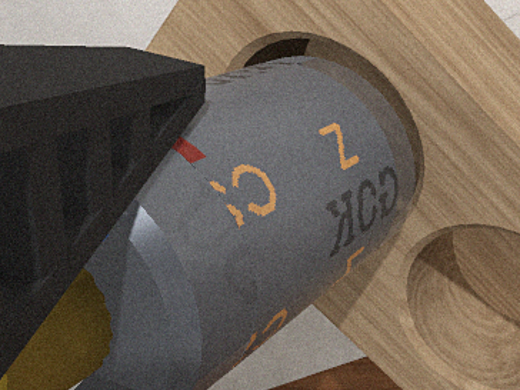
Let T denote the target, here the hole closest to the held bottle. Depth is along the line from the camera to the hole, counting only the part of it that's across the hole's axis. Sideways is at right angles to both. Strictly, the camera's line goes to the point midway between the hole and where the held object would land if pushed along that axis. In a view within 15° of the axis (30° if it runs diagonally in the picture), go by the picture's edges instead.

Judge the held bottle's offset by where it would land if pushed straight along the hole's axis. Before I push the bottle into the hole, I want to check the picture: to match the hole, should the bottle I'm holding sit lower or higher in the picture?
higher
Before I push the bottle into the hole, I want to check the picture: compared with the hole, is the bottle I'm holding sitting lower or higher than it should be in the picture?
lower
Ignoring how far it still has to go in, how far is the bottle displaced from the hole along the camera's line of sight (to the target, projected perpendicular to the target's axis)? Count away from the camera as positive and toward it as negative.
-1.3 mm
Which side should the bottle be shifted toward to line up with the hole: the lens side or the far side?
the far side
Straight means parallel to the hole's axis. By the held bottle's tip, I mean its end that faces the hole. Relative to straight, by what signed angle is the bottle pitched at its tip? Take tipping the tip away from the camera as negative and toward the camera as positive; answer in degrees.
-6°
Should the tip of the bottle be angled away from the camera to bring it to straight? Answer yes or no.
no
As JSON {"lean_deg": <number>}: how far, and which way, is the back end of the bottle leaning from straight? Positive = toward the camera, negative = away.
{"lean_deg": 6}
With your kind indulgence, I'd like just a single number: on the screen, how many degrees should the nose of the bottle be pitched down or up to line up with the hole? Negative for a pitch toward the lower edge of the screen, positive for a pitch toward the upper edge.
+5°
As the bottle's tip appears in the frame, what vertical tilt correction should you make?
Tip tilted up
